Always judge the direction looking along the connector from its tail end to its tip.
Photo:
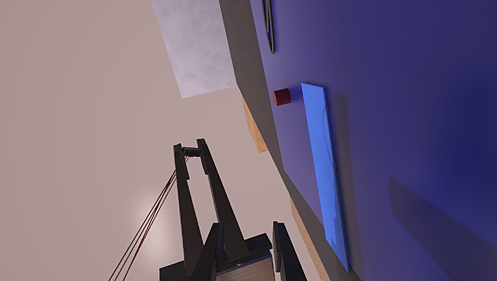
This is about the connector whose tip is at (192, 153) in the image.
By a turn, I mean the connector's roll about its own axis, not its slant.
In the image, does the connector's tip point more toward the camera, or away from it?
toward
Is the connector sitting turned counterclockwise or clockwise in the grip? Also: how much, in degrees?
counterclockwise, 18°
